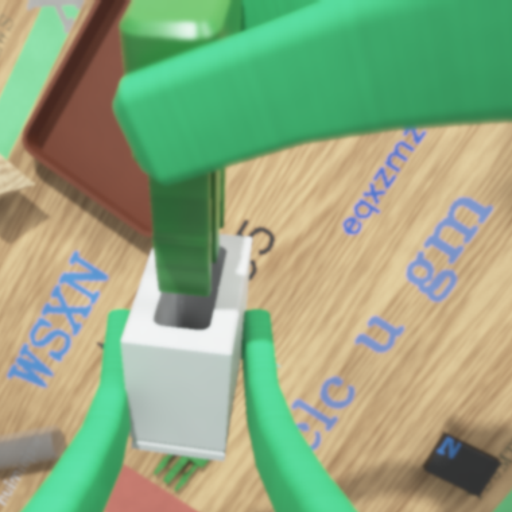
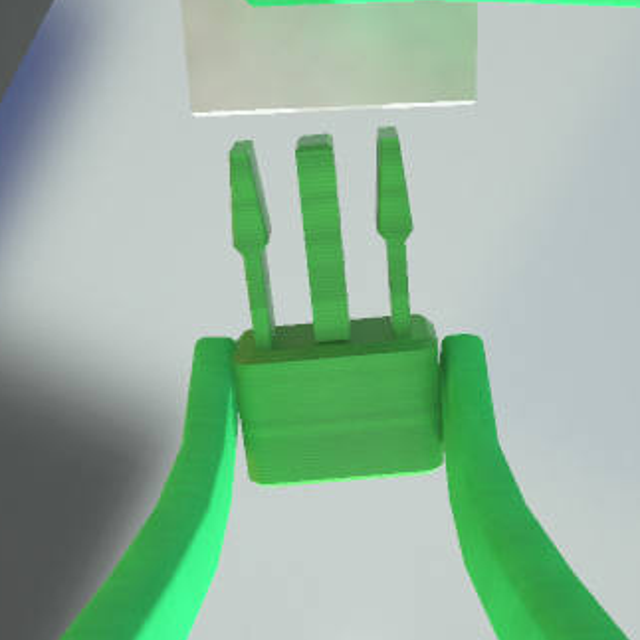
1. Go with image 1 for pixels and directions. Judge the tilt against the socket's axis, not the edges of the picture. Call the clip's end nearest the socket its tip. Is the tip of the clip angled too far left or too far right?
Too far right
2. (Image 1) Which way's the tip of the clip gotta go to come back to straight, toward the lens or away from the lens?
Toward
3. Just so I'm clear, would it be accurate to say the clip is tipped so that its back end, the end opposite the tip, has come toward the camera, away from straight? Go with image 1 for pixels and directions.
Yes
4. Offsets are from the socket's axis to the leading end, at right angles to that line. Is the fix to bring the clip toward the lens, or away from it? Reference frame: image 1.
Toward the lens, 2.3 mm.
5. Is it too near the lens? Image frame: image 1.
No
